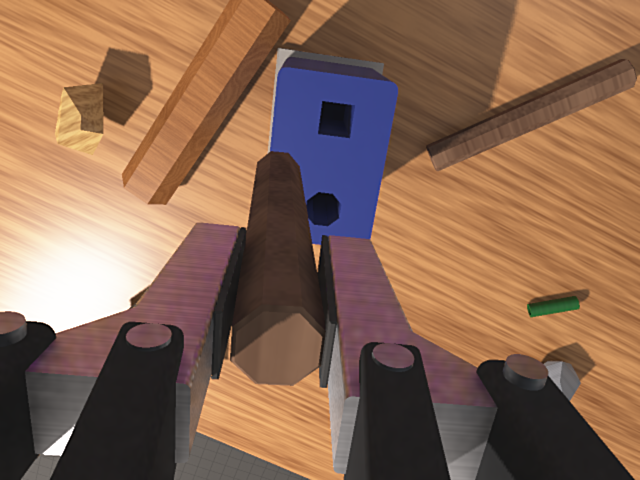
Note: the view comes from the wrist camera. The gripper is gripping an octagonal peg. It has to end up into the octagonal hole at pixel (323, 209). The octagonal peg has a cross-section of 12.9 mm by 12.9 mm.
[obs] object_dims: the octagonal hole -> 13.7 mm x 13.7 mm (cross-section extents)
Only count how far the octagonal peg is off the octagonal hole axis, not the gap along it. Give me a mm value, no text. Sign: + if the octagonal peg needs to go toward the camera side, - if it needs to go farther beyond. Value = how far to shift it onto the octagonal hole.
-25
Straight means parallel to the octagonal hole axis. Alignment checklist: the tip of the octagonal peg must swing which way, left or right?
right
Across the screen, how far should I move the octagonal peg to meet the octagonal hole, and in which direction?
16 mm to the right
